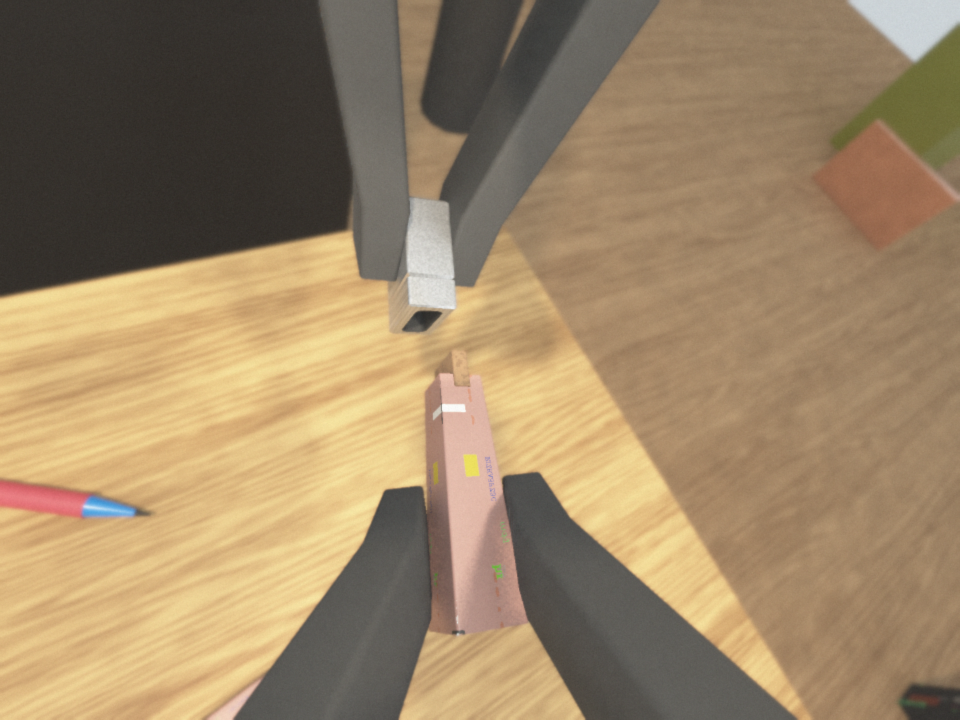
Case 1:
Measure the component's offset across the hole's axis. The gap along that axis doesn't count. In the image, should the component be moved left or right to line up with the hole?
Left
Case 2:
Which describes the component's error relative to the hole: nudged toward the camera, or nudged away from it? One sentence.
It's nudged away from the camera.
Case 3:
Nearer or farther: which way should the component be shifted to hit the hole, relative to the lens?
Nearer
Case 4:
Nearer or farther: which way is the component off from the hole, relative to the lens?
Farther
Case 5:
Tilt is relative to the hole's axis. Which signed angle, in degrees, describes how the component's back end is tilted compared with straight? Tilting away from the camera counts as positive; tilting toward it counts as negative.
-10°
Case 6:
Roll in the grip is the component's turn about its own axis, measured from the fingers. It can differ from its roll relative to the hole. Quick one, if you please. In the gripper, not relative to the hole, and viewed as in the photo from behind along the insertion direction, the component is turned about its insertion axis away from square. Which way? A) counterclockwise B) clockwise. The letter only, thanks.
B
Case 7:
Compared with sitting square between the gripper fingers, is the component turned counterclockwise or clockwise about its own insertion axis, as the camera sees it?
Clockwise
